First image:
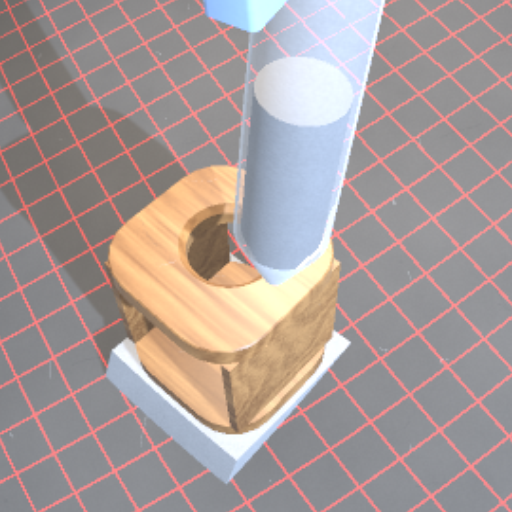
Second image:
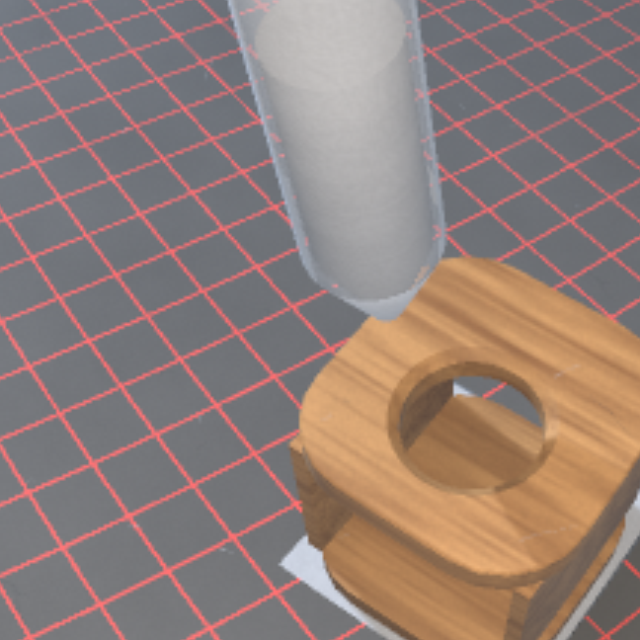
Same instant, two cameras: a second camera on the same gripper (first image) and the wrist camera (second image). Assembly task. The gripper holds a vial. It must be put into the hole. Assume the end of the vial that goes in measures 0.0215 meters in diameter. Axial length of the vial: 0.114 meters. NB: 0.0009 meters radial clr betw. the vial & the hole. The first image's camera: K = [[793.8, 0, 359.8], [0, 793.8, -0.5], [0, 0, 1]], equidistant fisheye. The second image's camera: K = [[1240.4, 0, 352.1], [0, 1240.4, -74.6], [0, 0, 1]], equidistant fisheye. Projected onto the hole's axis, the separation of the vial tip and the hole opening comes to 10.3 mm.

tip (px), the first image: (274, 276)
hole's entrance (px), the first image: (229, 244)
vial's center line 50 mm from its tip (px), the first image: (296, 137)
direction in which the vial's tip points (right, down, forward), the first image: [-0.16, 0.79, 0.59]
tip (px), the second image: (386, 307)
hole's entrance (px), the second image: (473, 418)
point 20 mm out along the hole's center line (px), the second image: (477, 355)
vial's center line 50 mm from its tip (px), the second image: (344, 102)
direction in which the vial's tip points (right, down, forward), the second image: [0.13, 0.75, 0.65]
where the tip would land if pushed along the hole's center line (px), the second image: (388, 340)
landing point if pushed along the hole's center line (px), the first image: (275, 297)
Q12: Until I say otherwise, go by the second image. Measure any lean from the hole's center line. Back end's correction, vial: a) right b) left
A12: a
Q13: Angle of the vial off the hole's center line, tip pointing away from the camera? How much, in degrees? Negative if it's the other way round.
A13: 1
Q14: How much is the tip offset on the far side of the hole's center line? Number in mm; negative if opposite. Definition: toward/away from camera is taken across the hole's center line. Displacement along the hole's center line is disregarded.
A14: 14.7
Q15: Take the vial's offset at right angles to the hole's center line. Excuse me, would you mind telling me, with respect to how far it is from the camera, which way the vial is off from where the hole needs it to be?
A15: Too far from the camera
